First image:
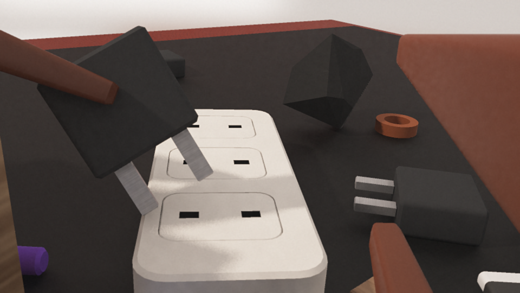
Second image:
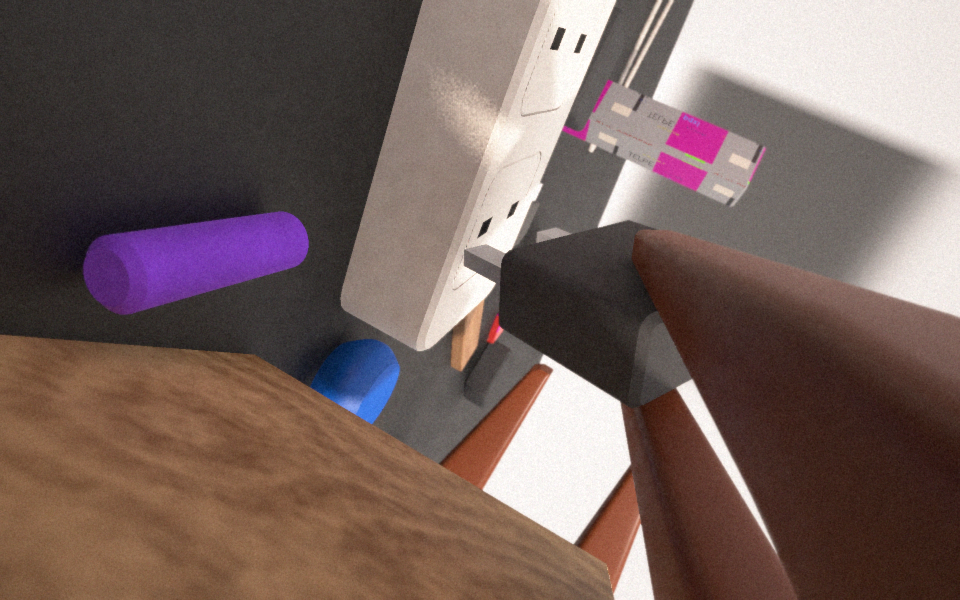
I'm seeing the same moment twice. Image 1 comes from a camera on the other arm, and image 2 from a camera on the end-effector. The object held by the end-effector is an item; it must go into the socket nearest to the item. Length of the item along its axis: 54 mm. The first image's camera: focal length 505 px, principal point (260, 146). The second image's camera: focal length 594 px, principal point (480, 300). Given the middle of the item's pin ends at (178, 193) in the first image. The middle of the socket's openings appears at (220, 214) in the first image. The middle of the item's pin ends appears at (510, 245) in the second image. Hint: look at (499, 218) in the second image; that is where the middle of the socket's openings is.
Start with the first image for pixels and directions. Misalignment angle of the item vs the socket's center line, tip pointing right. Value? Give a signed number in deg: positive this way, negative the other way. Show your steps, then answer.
Tip at (178, 193)
50 mm back along its center line: (99, 67)
If it were straight, that would be at (177, 49)
The difference has a component of 83.0 px left
At about 3.19 px/mm, that's 83.0 / 3.19 = 26.0 mm
Its tail end leans asin(26.0 / 50) = 31° that way, so its tip points right
Answer: 31

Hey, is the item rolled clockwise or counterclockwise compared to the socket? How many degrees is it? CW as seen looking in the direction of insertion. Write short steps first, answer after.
Across its tip, its midline runs from (143, 215) to (213, 172)
Matched to the socket, that would run from (144, 213) to (214, 173)
So it's rolled about 9° counterclockwise
Answer: counterclockwise, 9°

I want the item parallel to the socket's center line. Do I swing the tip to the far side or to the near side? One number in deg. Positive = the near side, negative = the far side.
-16
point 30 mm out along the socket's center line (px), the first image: (222, 135)
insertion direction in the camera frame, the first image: [-0.05, 0.92, 0.38]
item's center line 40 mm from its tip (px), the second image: (645, 306)
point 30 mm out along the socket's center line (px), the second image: (603, 269)
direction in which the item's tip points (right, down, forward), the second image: [-0.61, -0.36, 0.71]
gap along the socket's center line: 8.4 mm
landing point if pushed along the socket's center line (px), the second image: (480, 229)
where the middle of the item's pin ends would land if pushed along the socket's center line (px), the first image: (179, 214)

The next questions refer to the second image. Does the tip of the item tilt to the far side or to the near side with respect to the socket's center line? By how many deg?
far side, 35°

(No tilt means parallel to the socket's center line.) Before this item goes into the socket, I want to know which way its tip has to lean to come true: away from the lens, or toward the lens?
Toward the lens

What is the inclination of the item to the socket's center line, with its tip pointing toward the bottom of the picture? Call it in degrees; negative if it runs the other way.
2
